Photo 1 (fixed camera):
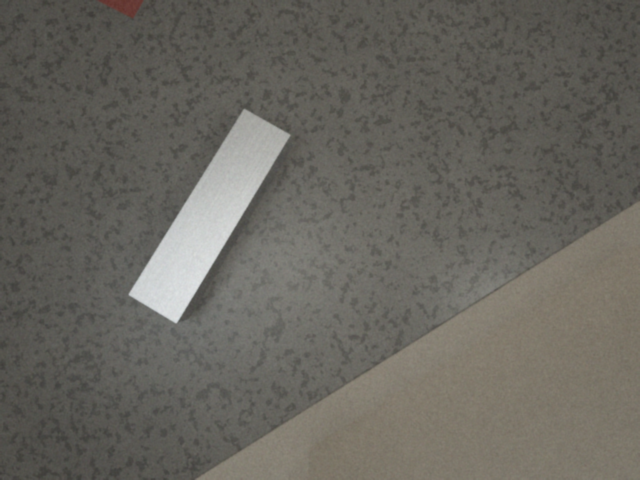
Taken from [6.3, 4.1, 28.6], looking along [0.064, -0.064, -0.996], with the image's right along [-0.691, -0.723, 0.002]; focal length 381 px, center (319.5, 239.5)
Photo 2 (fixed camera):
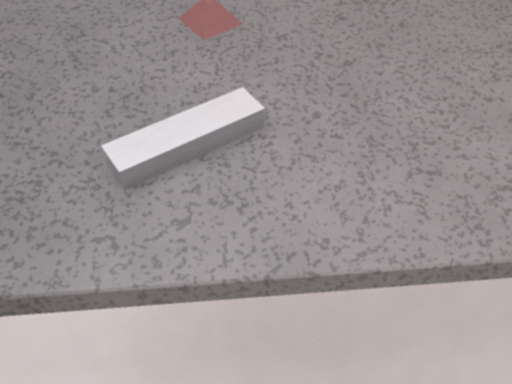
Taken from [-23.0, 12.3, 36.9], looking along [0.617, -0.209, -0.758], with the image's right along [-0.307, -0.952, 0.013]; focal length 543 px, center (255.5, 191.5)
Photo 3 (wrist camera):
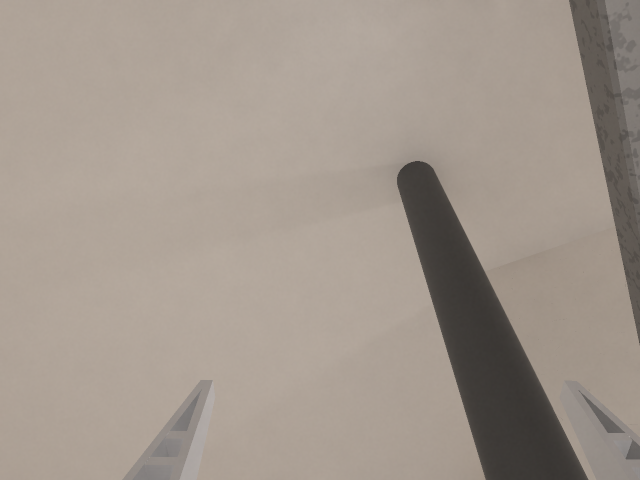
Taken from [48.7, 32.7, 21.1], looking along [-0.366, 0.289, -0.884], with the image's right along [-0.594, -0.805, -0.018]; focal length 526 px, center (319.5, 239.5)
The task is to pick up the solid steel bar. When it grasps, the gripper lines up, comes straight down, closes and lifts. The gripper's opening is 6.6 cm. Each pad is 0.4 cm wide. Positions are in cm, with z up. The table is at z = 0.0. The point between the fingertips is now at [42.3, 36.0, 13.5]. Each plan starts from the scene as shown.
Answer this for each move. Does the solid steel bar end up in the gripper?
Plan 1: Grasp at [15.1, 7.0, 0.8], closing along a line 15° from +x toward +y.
Yes.
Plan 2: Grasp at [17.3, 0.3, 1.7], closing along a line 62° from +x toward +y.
No.
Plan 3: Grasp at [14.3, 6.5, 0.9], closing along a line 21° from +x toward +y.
Yes.
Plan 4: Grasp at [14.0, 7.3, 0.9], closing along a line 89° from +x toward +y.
No.
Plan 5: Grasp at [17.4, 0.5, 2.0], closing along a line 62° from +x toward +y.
No.
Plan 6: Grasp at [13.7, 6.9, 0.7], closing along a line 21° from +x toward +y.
Yes.
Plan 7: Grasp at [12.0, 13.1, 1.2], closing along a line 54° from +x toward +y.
No.
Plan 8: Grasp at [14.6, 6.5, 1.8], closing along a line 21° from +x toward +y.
Yes.
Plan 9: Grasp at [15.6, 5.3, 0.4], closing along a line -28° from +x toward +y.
No.
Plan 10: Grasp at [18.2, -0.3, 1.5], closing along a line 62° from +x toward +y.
No.
